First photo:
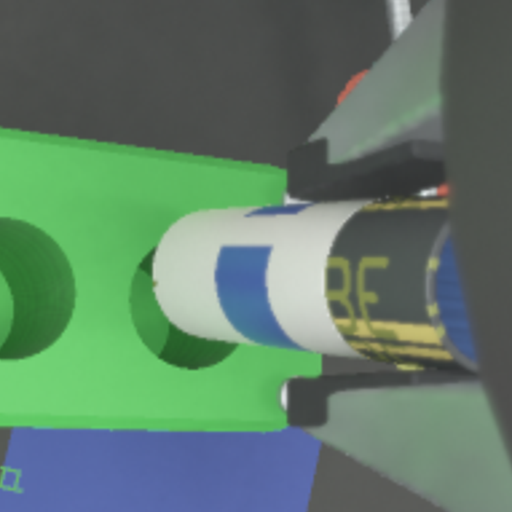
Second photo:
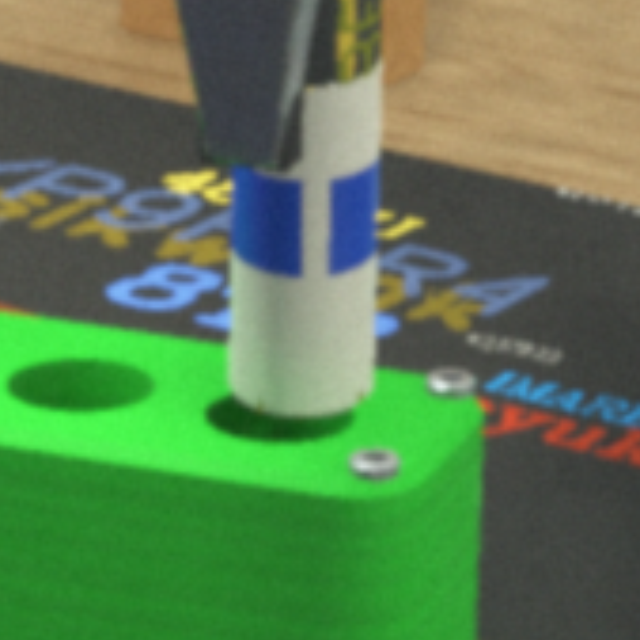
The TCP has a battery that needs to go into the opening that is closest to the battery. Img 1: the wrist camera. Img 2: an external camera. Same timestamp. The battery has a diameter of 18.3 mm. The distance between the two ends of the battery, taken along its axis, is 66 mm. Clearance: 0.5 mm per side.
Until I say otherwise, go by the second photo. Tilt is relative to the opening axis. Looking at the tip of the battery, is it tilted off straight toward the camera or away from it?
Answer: Away
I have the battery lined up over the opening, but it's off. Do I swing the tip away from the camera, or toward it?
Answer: Toward the camera.
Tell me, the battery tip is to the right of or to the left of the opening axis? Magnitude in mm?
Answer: Right, 2.7 mm
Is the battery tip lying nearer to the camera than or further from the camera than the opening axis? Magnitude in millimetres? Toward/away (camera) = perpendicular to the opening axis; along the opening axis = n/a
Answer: Further, 3.2 mm
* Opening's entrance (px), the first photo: (191, 303)
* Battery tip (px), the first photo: (209, 274)
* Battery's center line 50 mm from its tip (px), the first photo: (414, 281)
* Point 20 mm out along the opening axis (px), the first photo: (253, 290)
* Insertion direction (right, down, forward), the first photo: [-0.47, 0.00, 0.88]
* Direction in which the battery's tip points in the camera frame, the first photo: [-0.50, -0.12, 0.86]
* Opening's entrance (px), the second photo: (279, 415)
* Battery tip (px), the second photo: (301, 383)
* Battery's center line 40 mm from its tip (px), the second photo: (306, 100)
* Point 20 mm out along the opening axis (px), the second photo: (283, 267)
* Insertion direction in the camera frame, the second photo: [-0.07, 0.95, 0.30]
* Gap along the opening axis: 3.1 mm
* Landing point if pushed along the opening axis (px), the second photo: (300, 406)
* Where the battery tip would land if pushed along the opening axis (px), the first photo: (201, 276)
